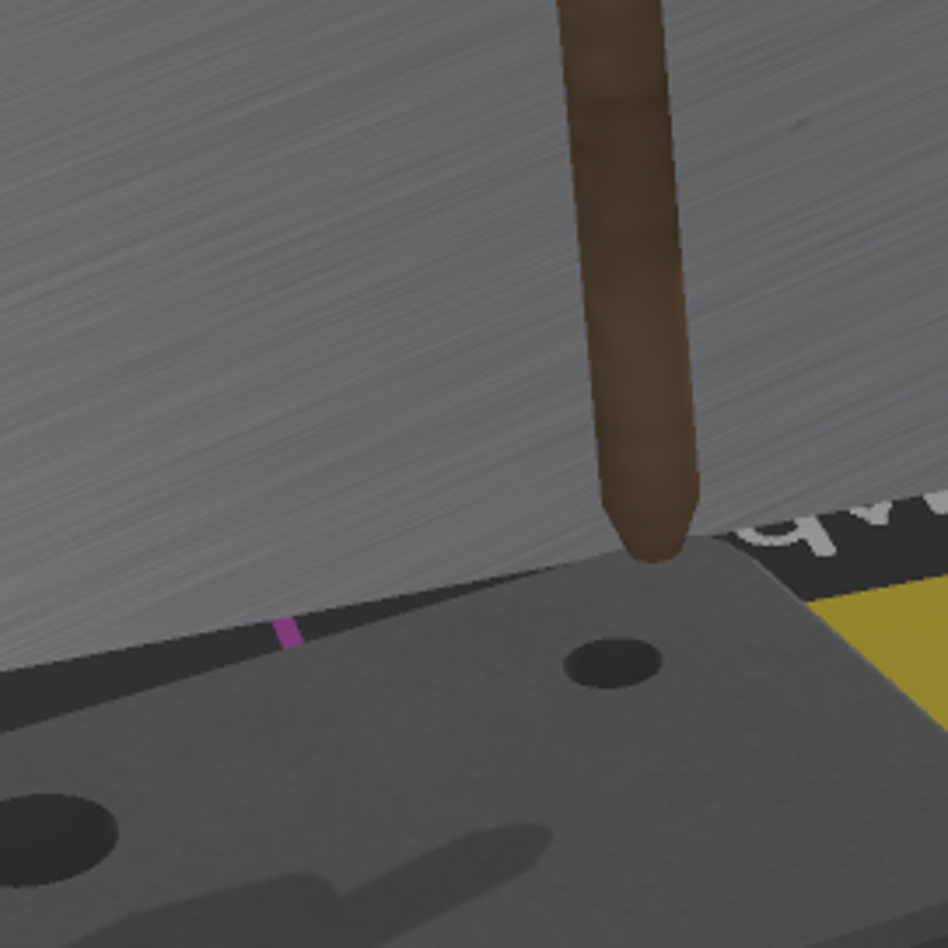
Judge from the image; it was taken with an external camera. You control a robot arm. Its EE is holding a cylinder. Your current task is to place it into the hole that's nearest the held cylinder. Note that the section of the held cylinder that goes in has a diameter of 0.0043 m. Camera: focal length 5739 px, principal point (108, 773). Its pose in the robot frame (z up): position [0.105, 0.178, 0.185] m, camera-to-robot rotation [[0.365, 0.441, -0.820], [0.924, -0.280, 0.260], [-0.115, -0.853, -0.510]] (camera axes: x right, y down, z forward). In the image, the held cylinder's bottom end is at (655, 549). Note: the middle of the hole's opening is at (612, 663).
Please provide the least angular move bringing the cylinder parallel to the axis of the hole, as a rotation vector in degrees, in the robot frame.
[0, 0, 0]
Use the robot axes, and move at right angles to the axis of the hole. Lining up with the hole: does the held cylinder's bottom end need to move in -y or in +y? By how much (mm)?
+y, 1.7 mm
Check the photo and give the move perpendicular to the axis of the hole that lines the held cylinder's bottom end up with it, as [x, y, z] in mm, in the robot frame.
[-9.5, 1.7, 0.0]
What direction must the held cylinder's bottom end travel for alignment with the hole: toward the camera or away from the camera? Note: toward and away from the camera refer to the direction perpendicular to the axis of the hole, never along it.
Away
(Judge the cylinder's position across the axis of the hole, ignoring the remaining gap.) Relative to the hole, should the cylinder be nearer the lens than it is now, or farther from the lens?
Farther
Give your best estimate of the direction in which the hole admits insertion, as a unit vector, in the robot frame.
[0.00, 0.00, -1.00]
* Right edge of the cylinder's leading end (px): (682, 547)
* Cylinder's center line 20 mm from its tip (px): (620, 133)
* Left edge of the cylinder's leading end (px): (628, 551)
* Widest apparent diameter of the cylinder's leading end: 54 px
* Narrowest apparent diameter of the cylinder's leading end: 26 px
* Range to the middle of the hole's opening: 26.6 cm
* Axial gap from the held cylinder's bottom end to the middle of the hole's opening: 11.0 mm
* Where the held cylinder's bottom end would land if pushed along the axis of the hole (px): (671, 764)
